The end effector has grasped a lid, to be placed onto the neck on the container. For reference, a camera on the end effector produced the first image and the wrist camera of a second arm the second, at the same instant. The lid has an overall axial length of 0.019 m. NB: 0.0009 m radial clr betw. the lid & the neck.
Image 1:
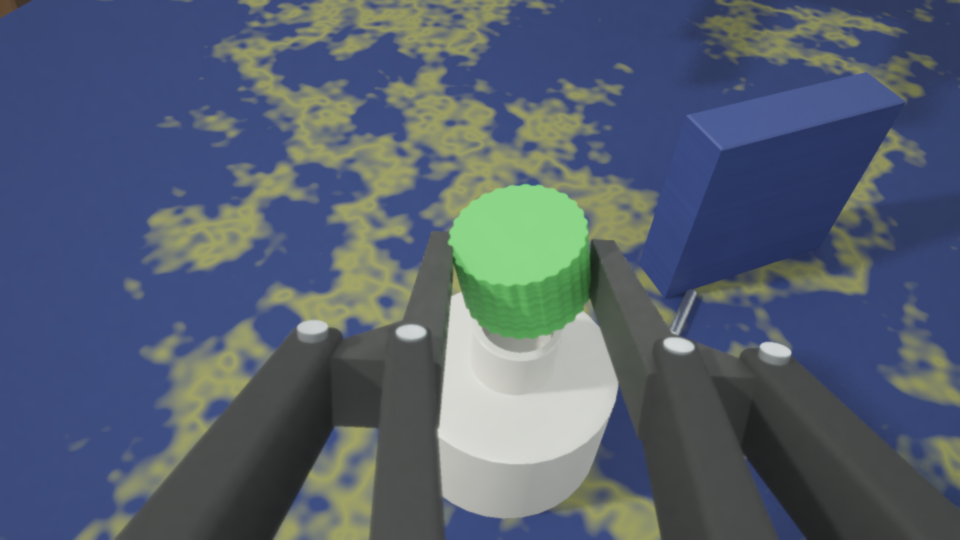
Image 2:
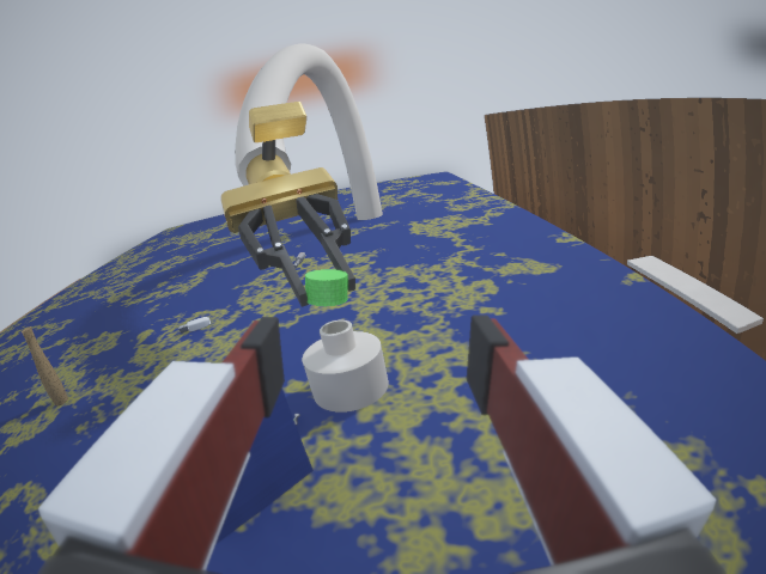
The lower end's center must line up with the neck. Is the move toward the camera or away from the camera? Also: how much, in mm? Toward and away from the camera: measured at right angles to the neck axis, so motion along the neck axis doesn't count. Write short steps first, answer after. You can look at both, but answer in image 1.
Image 1: lower end at (526, 286), neck at (518, 321)
Image 2: lower end at (326, 299), neck at (335, 327)
Let g be the gap along the axis, d the offset away from image 1's camera, and s the offset to the right in image 1
s ≈ 0.9 mm
In image 1 it looks 8.3 mm out along the axis: 0.61 g + 0.79 d = 8.3
In image 2 it looks 20.8 mm out along the axis: 0.9 g - 0.43 d - 0.04 s = 20.8
Solving: g = 20.6 mm, d = -5.4 mm
So: 5.4 mm away
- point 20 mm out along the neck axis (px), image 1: (525, 271)
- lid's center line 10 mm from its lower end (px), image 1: (521, 258)
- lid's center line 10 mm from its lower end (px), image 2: (326, 286)
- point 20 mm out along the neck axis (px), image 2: (329, 302)
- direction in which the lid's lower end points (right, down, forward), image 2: [-0.02, 0.96, 0.28]
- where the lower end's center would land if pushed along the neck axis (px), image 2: (332, 324)
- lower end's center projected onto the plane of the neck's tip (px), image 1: (518, 338)
